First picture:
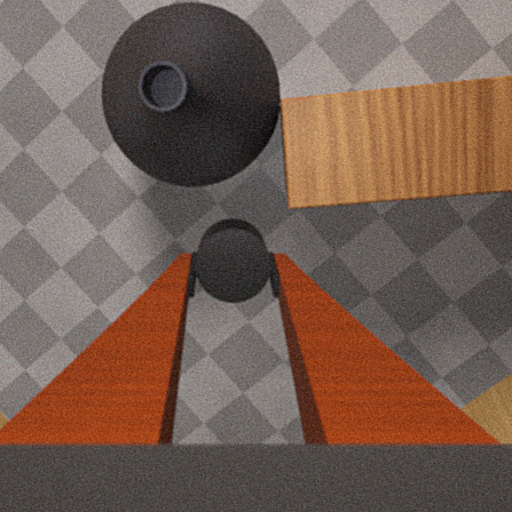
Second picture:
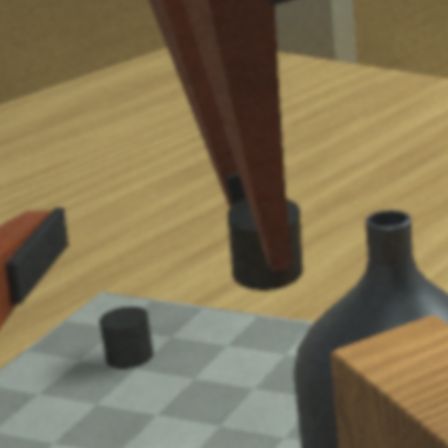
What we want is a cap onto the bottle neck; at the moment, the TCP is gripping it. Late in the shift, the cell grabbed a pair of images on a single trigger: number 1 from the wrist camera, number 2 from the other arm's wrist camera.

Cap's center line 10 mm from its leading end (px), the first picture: (232, 260)
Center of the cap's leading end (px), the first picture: (232, 251)
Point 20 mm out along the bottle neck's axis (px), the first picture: (142, 78)

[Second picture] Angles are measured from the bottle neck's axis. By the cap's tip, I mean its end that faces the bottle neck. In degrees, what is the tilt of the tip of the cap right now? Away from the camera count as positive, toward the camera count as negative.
+5°
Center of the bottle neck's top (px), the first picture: (162, 86)
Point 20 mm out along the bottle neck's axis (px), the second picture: (383, 148)
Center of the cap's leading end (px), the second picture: (267, 272)

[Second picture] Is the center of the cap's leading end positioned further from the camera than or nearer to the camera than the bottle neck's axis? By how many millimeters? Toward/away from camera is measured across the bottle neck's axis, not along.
Nearer, 31.5 mm

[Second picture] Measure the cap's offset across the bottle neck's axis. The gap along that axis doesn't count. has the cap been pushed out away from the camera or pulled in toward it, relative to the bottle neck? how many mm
pulled in toward the camera, 31.5 mm
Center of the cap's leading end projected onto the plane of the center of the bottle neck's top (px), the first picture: (232, 249)
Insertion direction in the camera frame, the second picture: [0.03, 0.93, 0.38]

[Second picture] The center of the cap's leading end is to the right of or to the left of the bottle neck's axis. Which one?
Left

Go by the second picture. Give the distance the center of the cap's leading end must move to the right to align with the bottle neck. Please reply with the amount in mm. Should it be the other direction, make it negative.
31.2
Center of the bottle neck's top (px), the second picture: (388, 218)
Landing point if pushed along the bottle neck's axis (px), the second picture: (268, 282)
